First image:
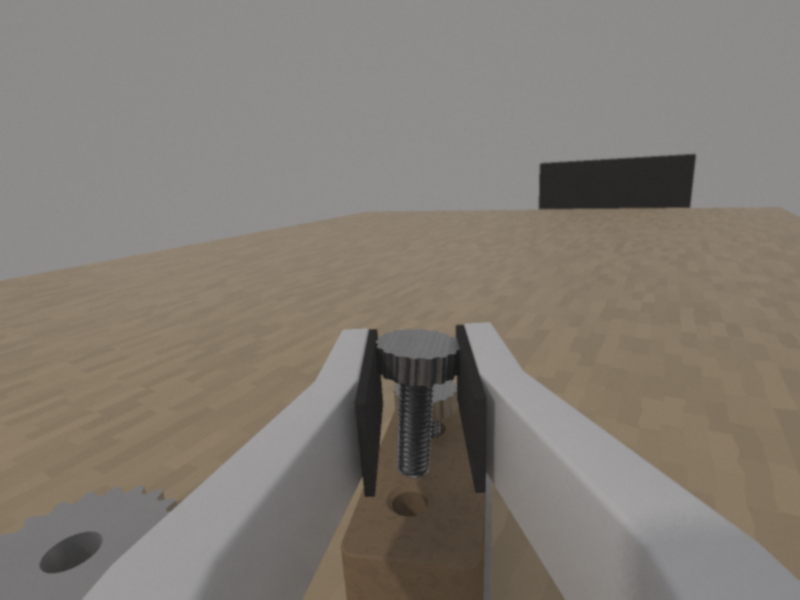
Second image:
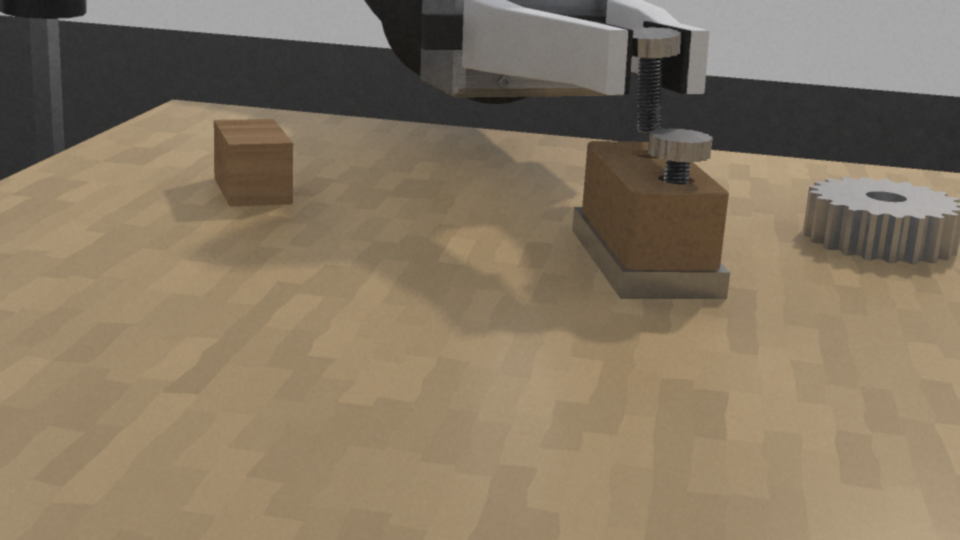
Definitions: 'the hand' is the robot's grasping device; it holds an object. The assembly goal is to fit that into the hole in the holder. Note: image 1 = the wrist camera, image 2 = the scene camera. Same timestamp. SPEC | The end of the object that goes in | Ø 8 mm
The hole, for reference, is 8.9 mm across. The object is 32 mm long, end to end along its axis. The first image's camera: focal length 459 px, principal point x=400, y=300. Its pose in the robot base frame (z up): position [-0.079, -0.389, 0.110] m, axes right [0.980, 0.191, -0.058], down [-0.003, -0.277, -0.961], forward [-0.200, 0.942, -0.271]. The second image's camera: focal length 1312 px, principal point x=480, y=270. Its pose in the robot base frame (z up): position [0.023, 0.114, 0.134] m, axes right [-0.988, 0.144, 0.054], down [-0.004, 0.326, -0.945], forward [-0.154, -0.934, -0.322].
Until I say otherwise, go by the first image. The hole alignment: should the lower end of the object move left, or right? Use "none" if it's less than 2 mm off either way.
none

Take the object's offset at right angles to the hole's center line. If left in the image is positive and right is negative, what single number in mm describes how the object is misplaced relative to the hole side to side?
-1.2 mm

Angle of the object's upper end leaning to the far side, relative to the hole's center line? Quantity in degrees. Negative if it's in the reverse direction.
1

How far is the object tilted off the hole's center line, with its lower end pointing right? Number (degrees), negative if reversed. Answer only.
-5
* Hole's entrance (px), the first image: x=409, y=499
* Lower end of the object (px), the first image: x=413, y=468
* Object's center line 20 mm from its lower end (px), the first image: x=416, y=392
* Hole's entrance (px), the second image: x=648, y=154
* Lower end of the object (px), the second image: x=648, y=130
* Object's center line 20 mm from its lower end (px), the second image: x=650, y=70
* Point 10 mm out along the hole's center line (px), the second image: x=651, y=124
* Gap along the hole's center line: 8.2 mm
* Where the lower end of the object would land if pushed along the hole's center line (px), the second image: x=646, y=154
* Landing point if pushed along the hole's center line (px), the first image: x=414, y=497

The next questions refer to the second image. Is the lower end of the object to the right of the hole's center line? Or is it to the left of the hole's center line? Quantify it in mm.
0.8 mm left

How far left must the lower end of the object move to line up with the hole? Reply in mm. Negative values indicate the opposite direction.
-0.8

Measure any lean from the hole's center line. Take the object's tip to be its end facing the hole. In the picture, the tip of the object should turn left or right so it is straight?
left

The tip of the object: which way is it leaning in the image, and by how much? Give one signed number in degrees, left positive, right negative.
-4°

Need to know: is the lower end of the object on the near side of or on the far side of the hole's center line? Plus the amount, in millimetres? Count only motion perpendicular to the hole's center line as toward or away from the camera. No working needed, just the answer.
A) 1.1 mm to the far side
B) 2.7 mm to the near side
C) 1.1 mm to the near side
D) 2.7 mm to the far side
C
